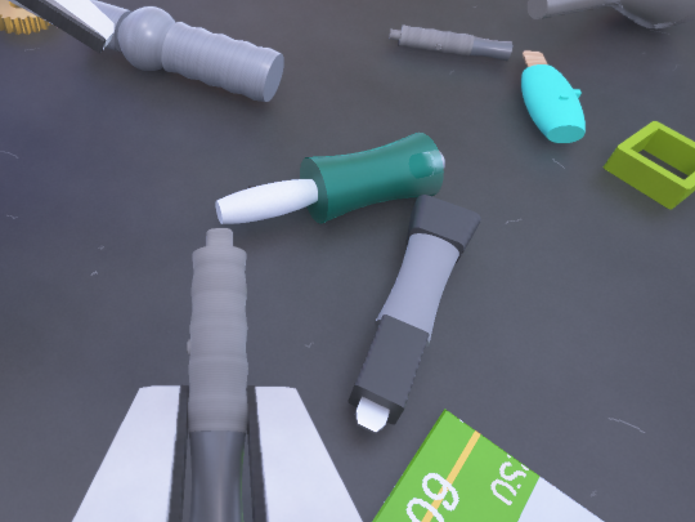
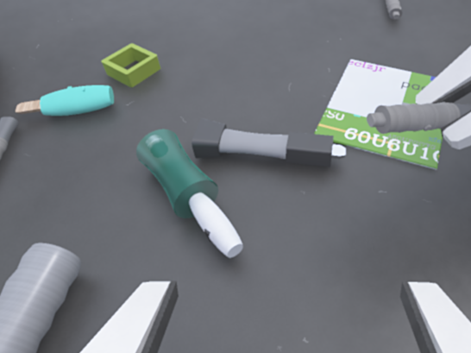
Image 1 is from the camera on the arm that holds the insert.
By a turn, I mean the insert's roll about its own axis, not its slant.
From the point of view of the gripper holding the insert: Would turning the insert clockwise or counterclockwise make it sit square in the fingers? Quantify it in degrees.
clockwise, 12°
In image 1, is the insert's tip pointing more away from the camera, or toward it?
away
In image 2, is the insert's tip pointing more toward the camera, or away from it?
toward
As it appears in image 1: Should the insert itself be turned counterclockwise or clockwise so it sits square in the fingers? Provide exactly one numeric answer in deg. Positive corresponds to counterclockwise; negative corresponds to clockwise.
-12
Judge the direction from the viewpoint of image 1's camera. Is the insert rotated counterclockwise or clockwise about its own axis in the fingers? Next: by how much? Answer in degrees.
counterclockwise, 12°
